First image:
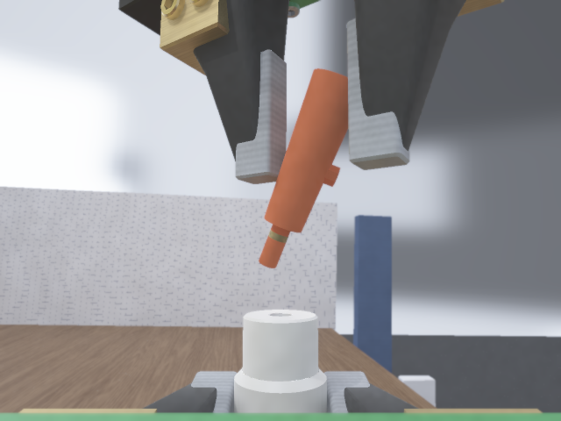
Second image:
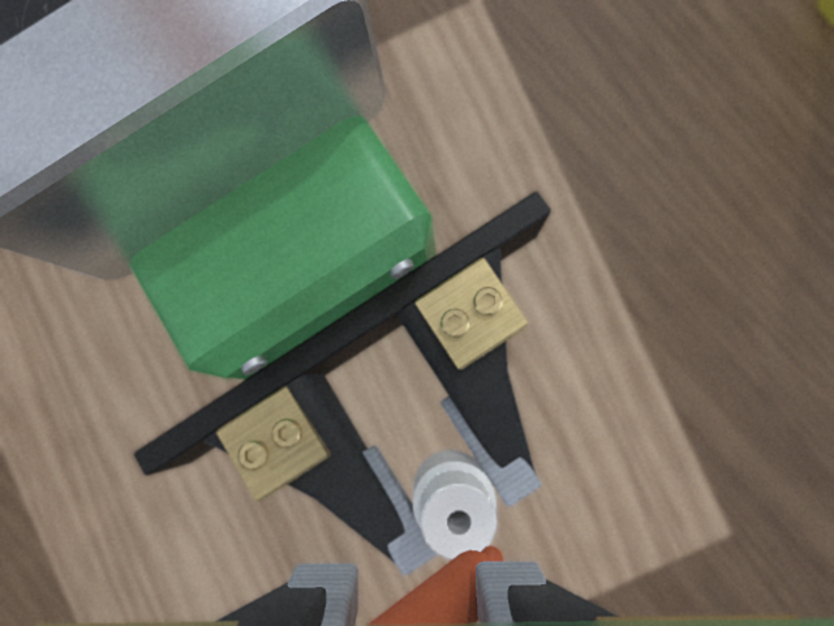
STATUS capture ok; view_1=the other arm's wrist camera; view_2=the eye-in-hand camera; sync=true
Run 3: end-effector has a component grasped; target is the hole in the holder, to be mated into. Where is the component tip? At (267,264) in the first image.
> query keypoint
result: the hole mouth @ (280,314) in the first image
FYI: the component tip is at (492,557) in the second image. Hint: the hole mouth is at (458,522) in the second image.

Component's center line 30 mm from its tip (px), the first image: (321,126)
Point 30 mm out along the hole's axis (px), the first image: (280,161)
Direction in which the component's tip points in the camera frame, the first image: [-0.36, 0.92, 0.15]
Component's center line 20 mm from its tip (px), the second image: (445,606)
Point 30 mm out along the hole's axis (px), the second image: (477,601)
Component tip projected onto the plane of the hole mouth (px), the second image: (485,536)
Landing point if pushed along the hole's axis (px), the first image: (267,310)
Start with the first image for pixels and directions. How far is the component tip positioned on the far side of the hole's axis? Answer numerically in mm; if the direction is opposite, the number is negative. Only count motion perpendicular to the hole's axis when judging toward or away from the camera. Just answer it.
4.8
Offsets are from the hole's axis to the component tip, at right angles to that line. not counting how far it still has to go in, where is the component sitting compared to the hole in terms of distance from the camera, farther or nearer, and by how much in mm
farther, 4.8 mm
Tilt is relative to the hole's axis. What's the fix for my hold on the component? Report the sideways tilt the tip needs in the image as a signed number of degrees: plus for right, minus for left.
21°
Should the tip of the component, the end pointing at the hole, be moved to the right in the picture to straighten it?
Yes
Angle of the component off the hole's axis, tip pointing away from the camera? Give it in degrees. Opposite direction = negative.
17
